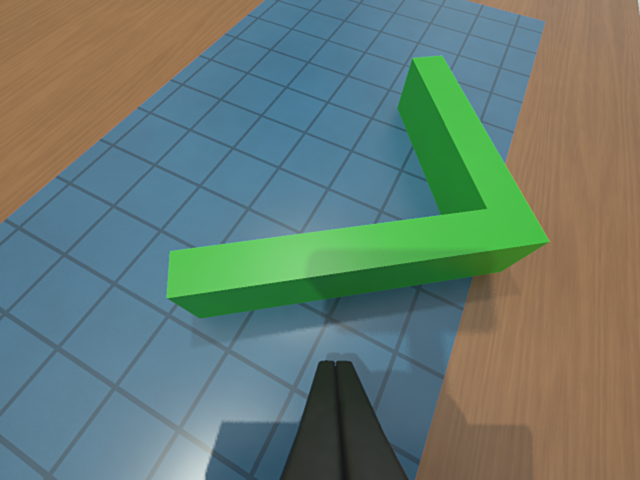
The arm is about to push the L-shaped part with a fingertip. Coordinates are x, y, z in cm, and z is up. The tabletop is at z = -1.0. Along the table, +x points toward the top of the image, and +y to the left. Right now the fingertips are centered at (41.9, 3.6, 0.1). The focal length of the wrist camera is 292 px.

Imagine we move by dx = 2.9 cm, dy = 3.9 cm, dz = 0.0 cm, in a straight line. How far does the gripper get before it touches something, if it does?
About 3.8 cm
